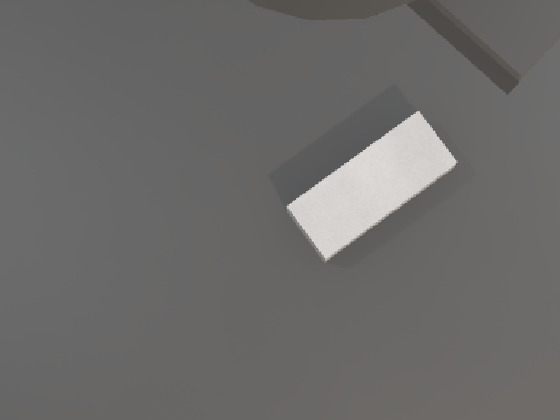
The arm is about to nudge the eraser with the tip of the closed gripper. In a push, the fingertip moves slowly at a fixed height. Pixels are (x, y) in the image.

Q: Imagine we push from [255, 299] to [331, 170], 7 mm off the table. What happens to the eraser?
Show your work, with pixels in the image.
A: In the image, it goes mostly up.
The center of mass is at [370, 187].
The push's line passes left of the center of mass.
Pushing up, left of the center of mass, turns it clockwise.
Answer: It slides, and turns clockwise by about 15° (seen from above).
